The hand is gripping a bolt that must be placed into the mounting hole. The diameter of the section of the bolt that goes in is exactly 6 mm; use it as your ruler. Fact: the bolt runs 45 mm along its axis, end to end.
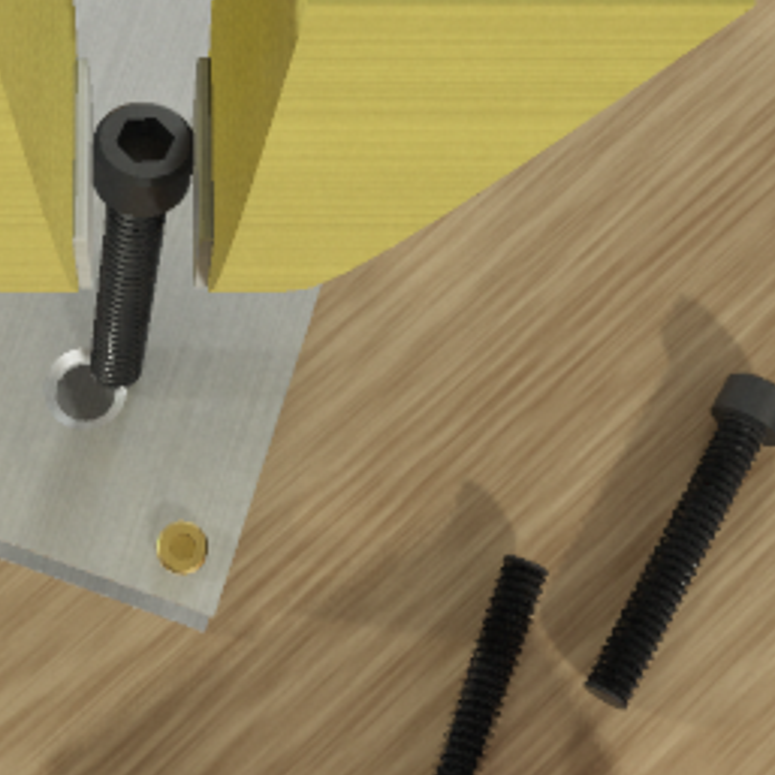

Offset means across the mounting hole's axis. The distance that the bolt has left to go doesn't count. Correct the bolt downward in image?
Yes
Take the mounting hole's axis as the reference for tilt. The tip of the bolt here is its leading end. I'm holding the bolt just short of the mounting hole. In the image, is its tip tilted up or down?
Down
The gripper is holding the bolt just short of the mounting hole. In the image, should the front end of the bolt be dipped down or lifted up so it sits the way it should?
up
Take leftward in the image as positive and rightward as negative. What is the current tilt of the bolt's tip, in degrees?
4°
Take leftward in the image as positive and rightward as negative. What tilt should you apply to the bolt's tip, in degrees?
-4°
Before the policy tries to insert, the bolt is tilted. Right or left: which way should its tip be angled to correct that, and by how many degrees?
Right, 4 degrees
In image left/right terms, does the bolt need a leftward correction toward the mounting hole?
Yes
